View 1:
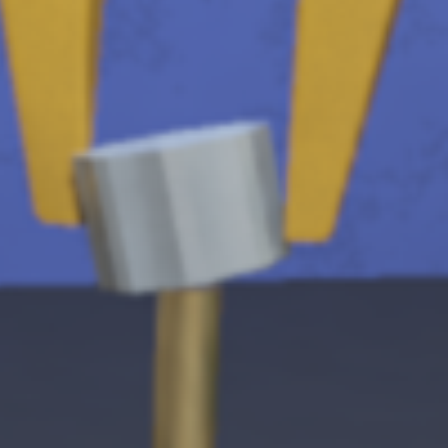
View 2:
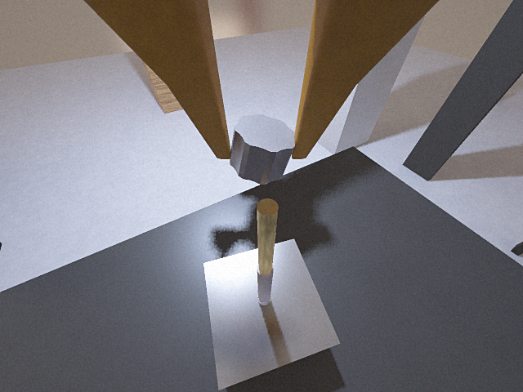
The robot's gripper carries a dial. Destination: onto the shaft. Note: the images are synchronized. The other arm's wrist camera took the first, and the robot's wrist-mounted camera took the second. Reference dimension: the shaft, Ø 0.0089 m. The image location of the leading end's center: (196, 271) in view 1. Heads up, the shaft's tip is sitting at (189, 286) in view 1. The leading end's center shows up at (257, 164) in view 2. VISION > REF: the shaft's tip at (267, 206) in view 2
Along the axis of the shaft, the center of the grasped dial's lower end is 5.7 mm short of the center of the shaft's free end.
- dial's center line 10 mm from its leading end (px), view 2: (262, 146)
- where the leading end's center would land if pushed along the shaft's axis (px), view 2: (257, 173)
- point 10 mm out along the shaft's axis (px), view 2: (268, 190)
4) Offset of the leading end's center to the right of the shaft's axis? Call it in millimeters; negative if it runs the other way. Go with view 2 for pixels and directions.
-4.4
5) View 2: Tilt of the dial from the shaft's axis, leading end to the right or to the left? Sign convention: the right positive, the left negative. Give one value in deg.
-13
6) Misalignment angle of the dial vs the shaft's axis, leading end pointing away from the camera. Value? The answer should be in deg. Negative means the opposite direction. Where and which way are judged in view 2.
0
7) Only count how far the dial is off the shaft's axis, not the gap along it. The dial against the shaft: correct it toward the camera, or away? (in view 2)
toward the camera
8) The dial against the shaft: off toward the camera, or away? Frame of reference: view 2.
away
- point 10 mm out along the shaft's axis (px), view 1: (192, 215)
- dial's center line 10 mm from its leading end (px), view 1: (182, 196)
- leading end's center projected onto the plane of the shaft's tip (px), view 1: (195, 314)
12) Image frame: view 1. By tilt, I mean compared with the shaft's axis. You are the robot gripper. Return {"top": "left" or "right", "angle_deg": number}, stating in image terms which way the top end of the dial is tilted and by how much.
{"top": "left", "angle_deg": 13}
